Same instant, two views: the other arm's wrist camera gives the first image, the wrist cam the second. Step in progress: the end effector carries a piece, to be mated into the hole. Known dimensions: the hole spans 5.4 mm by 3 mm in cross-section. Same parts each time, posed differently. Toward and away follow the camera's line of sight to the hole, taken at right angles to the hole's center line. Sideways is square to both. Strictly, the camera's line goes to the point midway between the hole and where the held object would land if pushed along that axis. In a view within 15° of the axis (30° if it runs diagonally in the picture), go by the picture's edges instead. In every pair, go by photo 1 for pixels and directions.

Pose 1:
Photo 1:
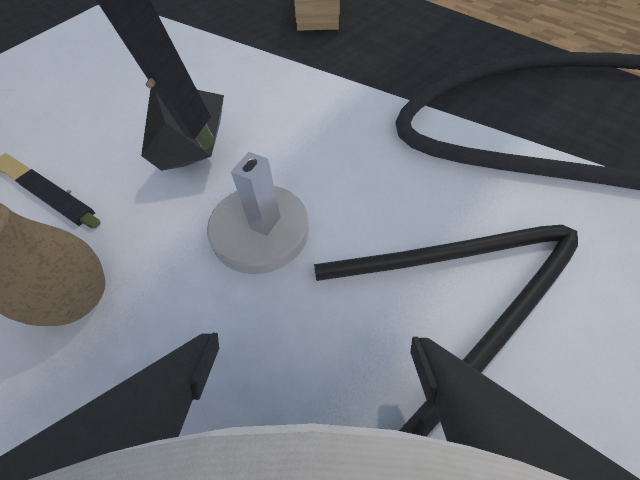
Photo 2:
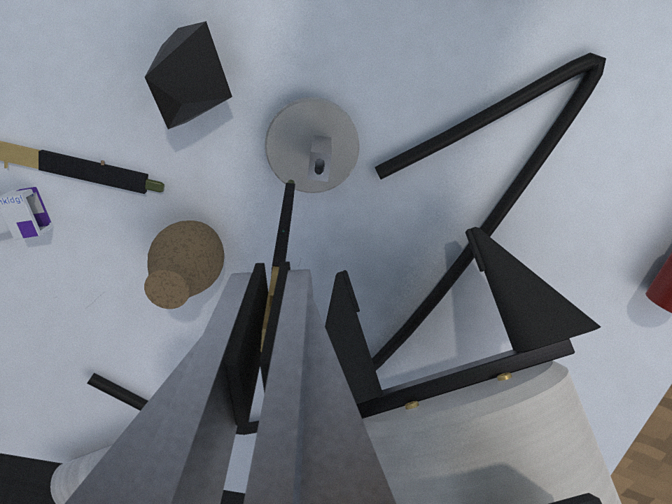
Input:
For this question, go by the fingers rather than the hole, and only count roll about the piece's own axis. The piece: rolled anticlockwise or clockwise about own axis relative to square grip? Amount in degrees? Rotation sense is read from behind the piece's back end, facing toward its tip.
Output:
clockwise, 11.1°
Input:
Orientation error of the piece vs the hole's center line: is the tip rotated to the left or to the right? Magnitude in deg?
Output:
right, 6.6°
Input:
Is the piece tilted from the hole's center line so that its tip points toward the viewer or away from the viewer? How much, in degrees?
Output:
away, 7.7°
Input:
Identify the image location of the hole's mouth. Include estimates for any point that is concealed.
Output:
(249, 165)

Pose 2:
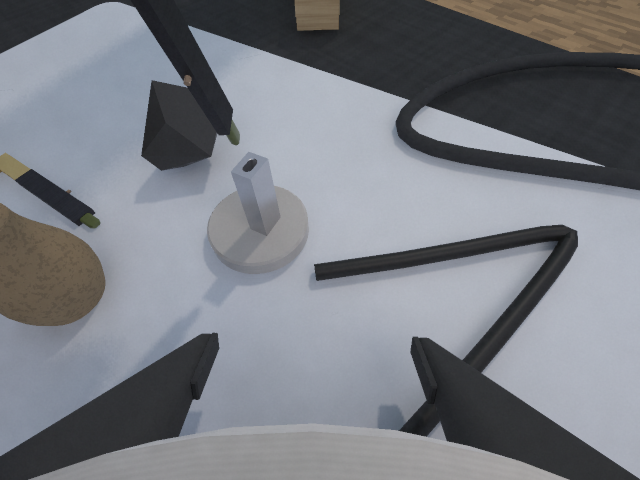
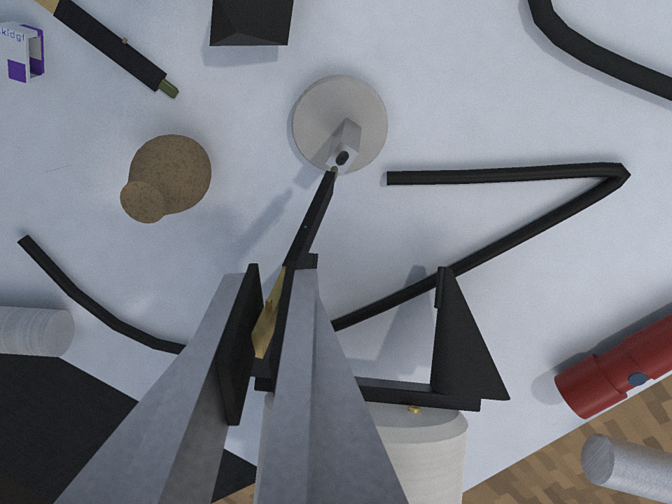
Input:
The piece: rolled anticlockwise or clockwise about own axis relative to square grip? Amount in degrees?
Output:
clockwise, 9.1°
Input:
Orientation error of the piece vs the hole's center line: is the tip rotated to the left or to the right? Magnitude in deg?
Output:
right, 10.4°
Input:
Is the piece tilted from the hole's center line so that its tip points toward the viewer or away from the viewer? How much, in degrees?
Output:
away, 7.8°
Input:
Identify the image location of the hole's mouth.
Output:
(249, 165)

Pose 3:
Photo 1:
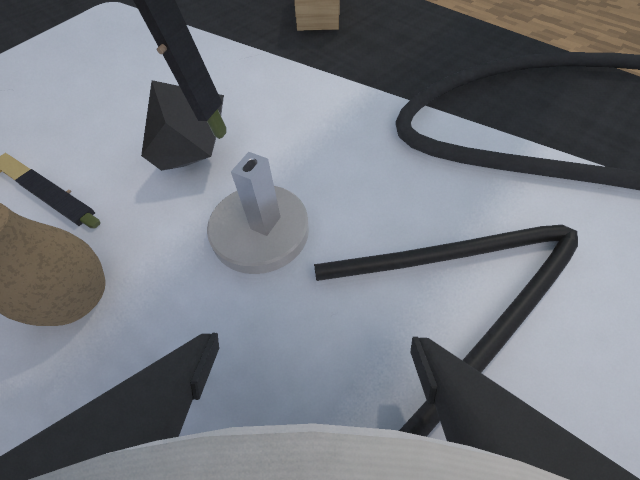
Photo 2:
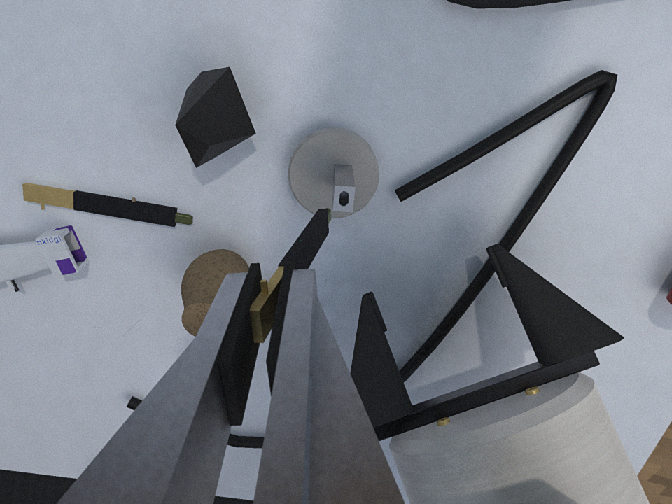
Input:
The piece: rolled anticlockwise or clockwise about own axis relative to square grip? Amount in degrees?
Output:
clockwise, 0.2°
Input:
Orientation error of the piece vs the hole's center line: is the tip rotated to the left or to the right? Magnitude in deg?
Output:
right, 7.8°
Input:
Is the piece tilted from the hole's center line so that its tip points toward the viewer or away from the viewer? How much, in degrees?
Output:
toward, 8.9°
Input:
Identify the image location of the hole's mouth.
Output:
(249, 165)
